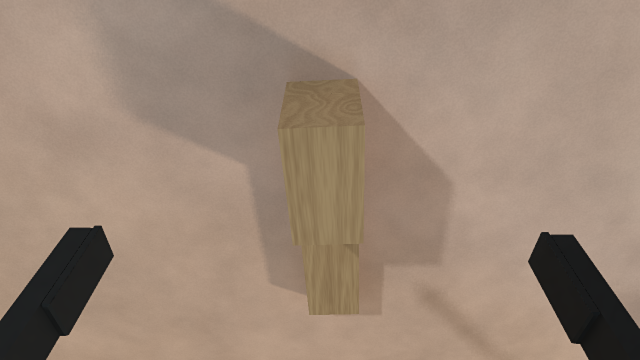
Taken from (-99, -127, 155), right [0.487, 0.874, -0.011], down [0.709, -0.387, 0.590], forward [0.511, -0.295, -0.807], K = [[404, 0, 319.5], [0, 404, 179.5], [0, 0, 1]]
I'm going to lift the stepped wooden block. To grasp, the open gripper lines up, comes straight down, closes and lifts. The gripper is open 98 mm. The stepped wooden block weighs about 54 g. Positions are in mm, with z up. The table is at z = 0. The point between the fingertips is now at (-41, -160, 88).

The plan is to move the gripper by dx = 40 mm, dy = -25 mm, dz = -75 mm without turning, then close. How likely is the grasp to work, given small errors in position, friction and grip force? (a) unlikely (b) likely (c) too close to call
b
